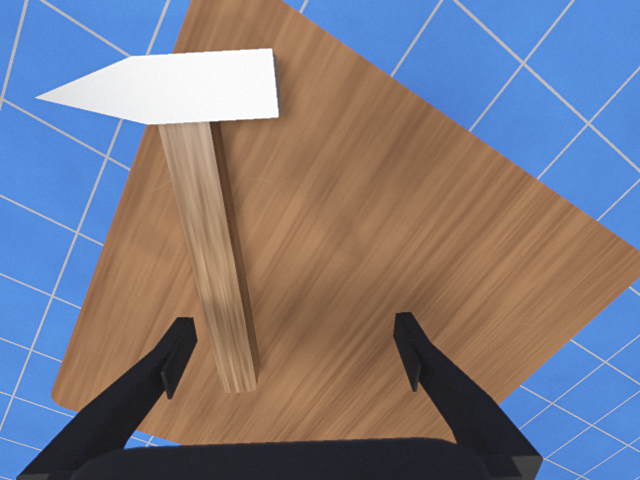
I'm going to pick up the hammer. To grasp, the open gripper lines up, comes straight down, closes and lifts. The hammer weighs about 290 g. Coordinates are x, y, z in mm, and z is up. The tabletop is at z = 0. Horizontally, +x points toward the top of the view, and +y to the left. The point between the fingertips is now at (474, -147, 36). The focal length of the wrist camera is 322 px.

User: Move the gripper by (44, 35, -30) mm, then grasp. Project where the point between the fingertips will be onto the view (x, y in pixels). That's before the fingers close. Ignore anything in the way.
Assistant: (221, 213)

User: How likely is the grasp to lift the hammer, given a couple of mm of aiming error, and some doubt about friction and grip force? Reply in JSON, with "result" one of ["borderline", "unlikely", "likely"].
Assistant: {"result": "likely"}
